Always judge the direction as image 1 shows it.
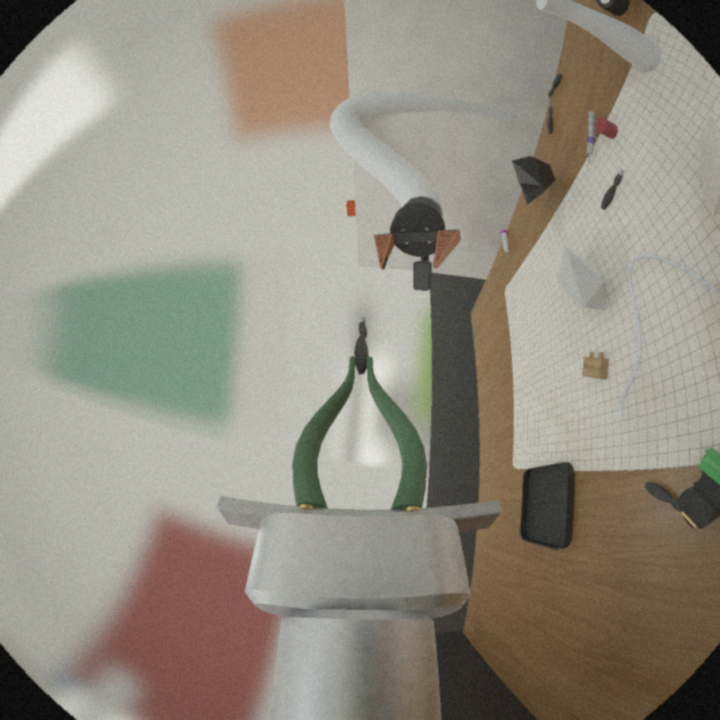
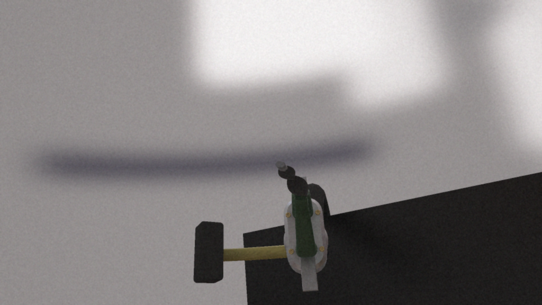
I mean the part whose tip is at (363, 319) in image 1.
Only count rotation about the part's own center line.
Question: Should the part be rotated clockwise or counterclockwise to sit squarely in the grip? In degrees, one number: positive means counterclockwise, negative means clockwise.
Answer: -16
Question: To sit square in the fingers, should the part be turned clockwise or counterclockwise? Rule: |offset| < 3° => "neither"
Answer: clockwise
